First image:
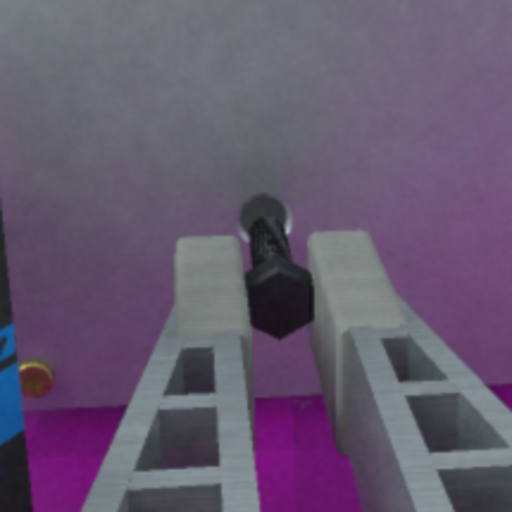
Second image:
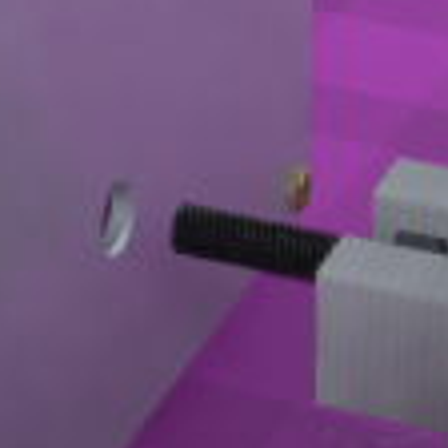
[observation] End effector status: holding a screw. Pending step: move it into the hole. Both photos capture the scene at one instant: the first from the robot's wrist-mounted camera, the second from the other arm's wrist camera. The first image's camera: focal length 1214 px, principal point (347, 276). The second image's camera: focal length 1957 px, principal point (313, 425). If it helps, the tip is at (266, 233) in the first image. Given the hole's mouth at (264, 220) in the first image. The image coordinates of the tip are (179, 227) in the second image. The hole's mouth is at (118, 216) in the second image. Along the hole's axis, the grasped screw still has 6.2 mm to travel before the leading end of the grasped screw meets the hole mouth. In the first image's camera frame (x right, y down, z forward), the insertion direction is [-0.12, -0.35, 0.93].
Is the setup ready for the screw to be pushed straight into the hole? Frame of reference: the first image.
Yes. It's lined up and straight, so slide it straight in.
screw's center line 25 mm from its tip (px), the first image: (279, 303)
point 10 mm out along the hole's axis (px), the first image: (268, 244)
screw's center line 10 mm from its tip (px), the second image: (279, 249)
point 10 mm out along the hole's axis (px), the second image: (216, 237)
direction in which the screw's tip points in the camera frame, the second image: [-0.94, -0.22, 0.27]
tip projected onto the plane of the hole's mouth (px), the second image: (118, 214)
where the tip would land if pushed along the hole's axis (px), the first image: (264, 218)
